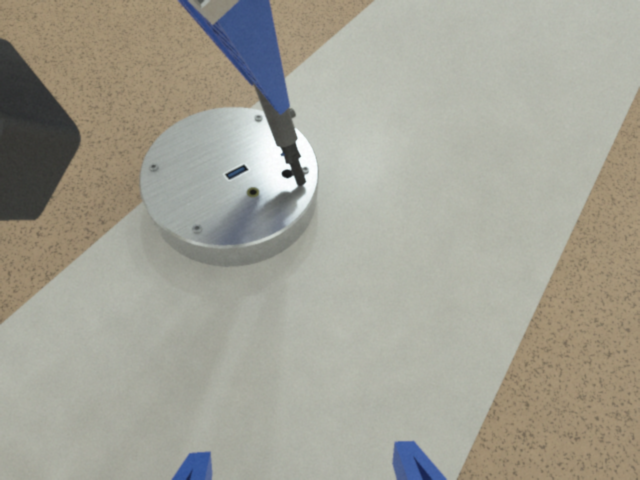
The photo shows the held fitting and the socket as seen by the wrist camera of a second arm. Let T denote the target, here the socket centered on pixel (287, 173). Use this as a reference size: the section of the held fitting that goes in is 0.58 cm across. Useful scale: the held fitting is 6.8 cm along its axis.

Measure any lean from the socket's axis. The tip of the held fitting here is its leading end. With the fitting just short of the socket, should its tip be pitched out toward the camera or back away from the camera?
Back away from the camera
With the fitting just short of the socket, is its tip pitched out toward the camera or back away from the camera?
Out toward the camera
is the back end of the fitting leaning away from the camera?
yes
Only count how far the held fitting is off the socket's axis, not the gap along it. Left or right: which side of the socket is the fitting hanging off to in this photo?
right
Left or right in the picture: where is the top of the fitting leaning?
Left
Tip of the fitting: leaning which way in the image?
Right
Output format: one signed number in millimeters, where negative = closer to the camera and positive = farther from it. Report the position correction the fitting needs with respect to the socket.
8.2
